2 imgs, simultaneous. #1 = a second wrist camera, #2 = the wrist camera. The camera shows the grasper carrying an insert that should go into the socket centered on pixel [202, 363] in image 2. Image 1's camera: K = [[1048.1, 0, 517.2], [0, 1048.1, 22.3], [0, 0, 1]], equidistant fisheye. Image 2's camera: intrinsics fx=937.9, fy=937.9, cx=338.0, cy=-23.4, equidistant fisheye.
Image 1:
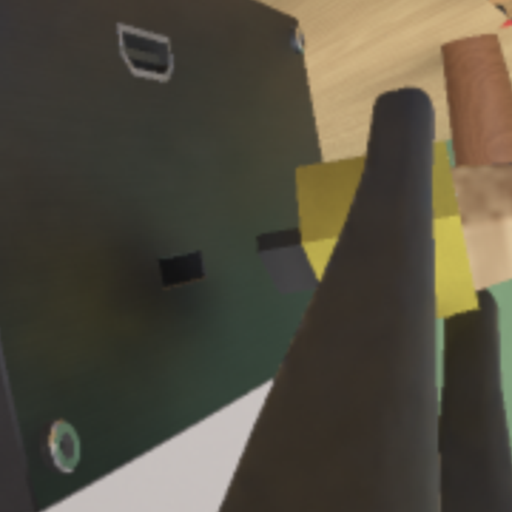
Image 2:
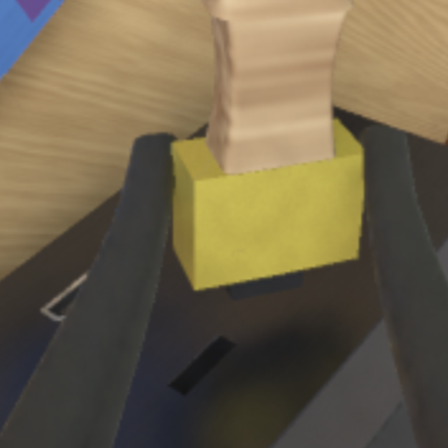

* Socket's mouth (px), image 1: (183, 268)
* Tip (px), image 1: (268, 265)
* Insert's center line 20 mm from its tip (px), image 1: (405, 241)
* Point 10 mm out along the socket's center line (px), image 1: (253, 257)
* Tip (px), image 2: (264, 289)
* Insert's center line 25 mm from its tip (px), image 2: (269, 166)
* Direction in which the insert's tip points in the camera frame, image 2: [-0.07, 0.94, 0.33]
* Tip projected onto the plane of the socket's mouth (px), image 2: (266, 313)
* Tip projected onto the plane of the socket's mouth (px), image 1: (229, 272)
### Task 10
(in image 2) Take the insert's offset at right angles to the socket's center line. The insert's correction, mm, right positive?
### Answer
-12.1 mm
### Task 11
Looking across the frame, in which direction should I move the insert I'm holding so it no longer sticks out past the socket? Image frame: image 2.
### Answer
To the left.
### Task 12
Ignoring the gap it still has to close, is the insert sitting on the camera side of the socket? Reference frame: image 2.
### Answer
No
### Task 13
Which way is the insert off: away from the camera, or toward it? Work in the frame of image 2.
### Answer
away
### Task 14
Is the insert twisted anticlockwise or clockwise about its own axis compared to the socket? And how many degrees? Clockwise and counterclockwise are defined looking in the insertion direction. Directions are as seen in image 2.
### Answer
33° clockwise
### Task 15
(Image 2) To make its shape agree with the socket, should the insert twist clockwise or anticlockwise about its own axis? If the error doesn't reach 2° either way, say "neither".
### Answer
Anticlockwise
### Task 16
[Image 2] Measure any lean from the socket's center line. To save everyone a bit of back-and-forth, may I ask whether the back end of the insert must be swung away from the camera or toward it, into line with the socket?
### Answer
Toward
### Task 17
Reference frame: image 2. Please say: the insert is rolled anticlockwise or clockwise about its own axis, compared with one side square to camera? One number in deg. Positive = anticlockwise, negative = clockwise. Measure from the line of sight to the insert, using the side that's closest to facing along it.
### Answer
22
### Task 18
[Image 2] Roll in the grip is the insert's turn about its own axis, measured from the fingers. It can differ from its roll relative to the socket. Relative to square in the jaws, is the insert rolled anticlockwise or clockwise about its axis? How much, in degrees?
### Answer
23° anticlockwise
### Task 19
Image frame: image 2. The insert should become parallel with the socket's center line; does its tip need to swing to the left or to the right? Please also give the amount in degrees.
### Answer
6° right
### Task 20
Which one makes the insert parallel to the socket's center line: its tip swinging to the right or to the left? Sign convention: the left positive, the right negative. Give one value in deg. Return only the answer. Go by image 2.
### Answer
-6
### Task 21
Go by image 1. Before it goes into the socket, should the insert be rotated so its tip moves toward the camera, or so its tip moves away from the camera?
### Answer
It should be rotated so its tip moves away from the camera.
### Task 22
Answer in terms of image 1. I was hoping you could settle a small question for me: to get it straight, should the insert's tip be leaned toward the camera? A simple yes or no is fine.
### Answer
No
